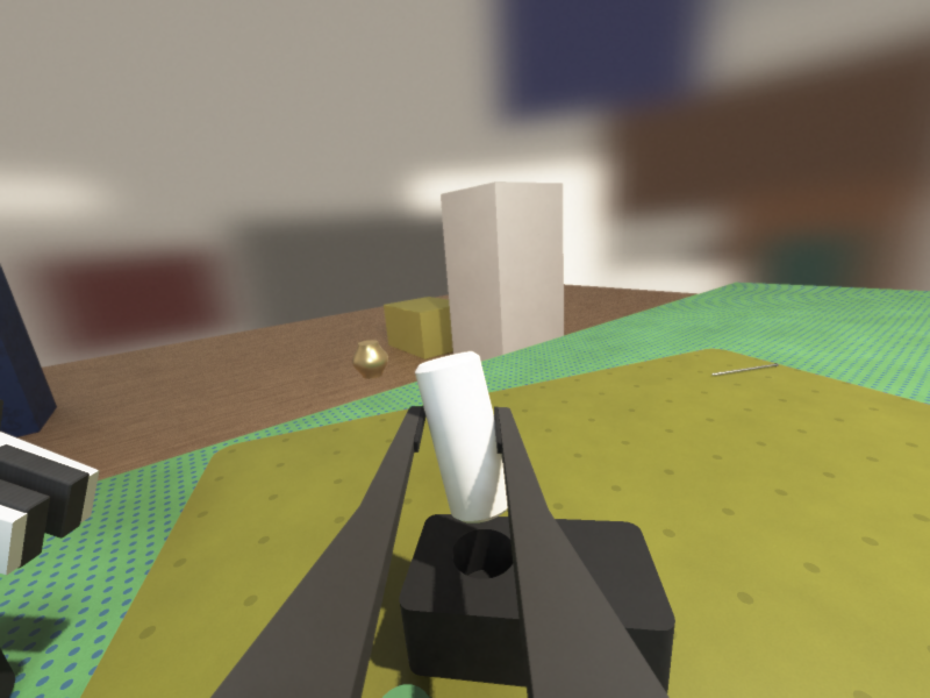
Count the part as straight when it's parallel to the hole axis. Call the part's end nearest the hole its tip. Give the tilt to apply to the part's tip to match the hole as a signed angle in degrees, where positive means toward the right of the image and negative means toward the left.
-10°
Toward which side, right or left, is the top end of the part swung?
left
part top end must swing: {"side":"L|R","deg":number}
{"side":"R","deg":10}
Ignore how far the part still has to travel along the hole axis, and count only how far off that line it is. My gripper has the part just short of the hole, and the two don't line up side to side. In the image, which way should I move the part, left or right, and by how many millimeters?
Left, 1 mm
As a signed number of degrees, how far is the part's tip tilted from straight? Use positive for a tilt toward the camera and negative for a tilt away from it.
+12°
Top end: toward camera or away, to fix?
toward
